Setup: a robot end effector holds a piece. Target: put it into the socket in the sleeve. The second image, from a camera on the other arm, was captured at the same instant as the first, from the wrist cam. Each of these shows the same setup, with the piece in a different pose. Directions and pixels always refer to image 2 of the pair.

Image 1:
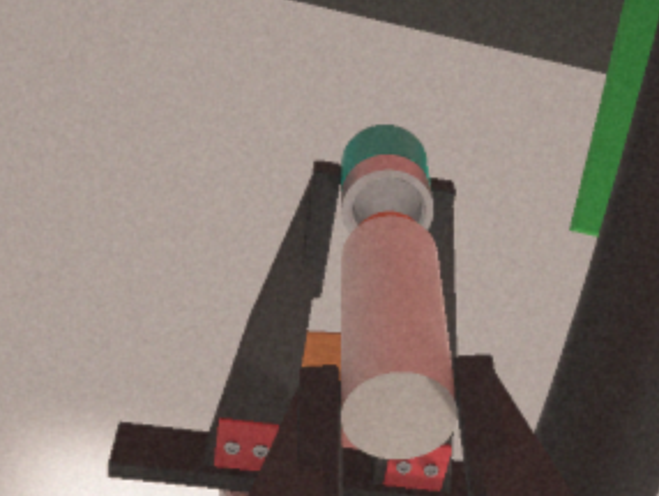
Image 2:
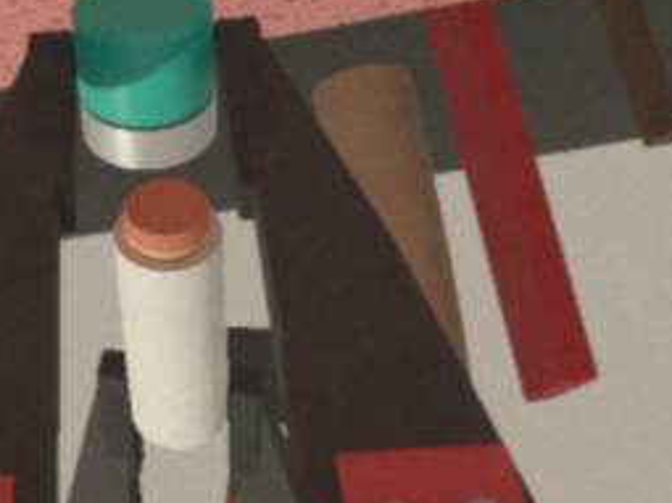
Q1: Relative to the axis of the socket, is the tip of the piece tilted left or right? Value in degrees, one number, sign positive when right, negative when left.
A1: -0.2

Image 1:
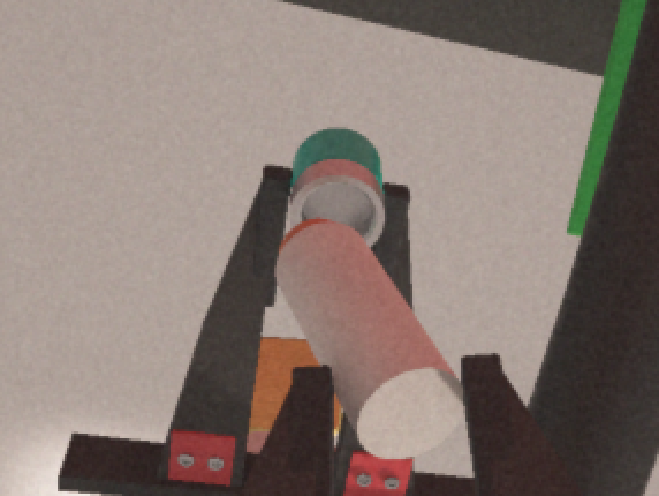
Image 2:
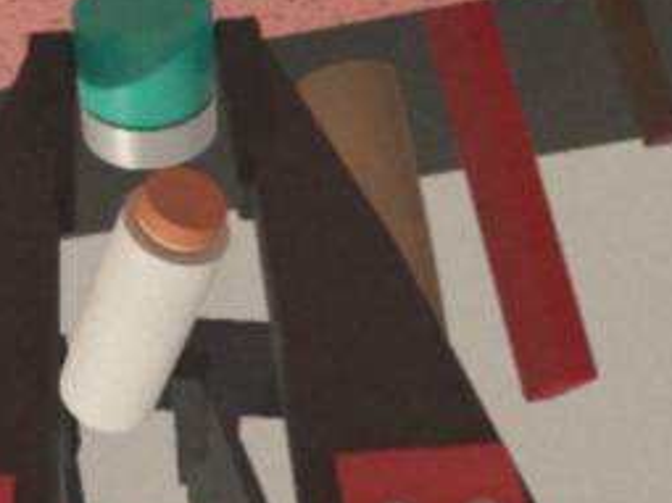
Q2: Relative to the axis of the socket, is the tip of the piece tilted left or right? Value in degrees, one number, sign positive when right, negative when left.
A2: 18.5

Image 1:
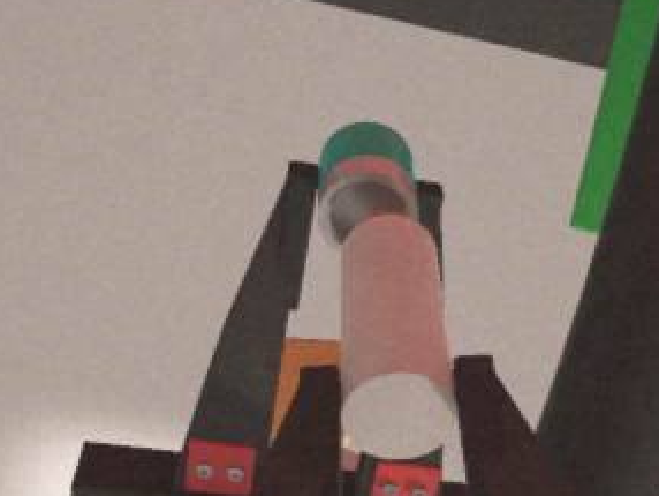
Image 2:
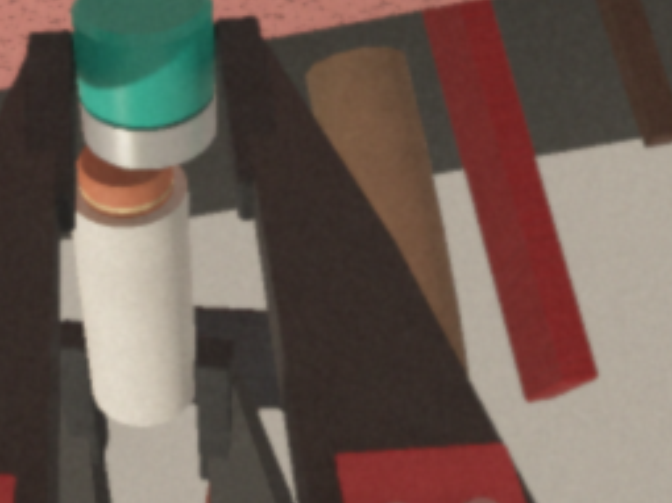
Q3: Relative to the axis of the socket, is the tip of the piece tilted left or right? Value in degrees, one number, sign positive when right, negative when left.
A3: 0.0
